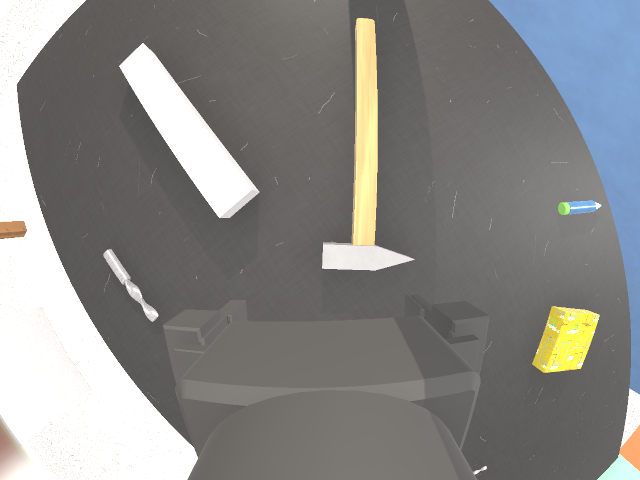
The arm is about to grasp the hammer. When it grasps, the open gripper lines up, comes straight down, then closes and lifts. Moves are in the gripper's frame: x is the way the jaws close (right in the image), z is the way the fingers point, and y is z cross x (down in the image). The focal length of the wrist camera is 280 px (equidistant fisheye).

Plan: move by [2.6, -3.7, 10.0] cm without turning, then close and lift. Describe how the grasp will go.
It's held firmly, and lifts cleanly.

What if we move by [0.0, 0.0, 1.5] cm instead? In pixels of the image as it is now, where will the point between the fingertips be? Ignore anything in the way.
[325, 310]

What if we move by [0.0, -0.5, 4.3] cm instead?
[325, 290]

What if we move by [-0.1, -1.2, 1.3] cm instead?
[323, 291]

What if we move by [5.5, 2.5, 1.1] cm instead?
[416, 345]
